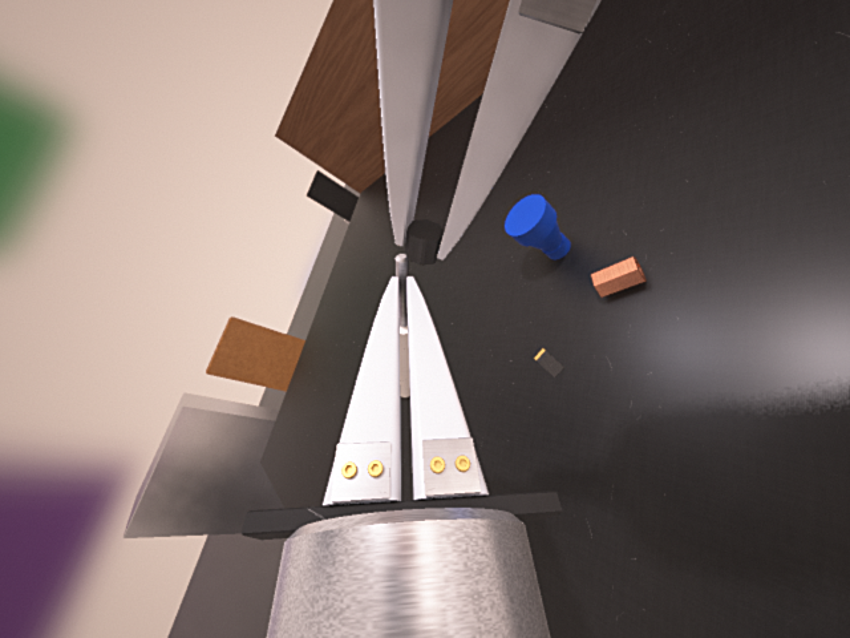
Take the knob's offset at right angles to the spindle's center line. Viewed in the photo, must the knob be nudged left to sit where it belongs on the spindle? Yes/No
Yes

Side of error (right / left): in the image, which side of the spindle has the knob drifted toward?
Right

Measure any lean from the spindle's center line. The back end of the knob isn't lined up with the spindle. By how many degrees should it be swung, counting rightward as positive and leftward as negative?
-5.1°
